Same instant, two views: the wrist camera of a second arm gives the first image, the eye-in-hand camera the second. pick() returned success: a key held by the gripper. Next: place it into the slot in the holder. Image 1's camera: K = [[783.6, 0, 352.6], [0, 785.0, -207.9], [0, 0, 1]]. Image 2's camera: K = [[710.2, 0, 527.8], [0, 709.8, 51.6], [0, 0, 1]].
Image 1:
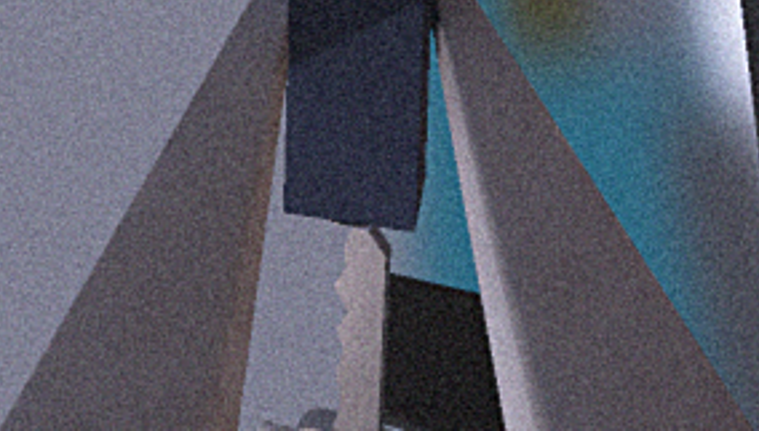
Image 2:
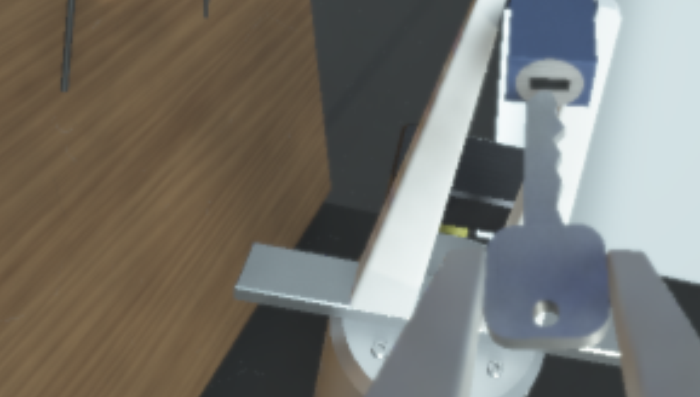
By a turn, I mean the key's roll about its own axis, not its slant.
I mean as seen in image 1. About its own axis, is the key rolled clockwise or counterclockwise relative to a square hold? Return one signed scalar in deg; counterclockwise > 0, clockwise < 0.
-3
